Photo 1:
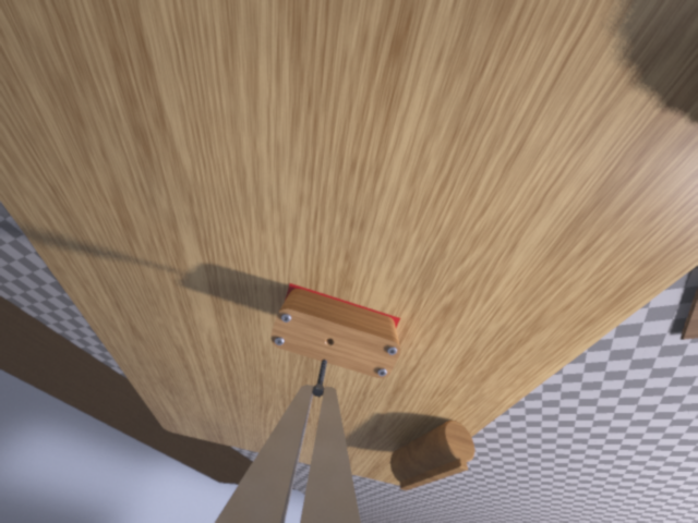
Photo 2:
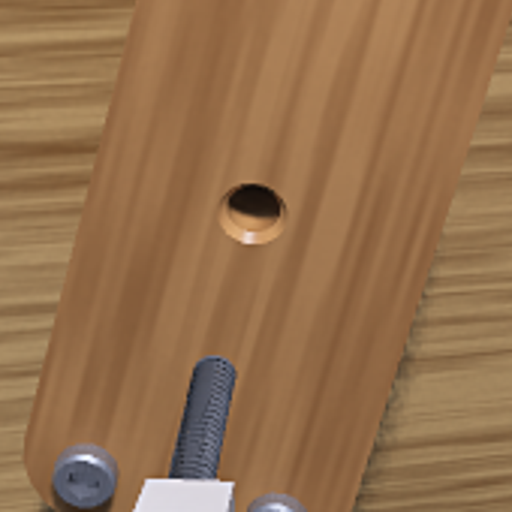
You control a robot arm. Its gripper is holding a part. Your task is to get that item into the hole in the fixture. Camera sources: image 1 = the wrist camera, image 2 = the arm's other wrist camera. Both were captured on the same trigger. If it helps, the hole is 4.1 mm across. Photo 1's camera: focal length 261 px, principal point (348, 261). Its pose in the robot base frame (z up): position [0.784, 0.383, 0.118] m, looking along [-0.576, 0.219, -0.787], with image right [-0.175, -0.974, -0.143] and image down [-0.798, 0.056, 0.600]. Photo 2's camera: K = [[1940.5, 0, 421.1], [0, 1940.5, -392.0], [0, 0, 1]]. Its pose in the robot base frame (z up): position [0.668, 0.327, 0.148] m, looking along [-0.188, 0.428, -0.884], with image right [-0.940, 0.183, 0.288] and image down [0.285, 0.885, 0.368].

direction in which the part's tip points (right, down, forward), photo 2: [0.05, -0.31, 0.95]

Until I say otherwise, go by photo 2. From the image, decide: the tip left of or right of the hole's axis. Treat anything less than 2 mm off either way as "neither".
neither
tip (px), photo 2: (215, 371)
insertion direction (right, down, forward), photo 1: [0.04, -0.31, 0.95]
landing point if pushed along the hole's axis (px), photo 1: (328, 341)
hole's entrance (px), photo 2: (252, 213)
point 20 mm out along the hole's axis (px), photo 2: (212, 393)
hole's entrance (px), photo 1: (329, 341)
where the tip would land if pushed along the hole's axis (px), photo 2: (248, 222)
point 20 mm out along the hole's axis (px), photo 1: (325, 366)

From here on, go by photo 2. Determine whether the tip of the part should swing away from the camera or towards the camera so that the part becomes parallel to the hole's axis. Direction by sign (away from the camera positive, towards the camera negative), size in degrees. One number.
1
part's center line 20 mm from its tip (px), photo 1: (318, 392)
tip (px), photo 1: (324, 361)
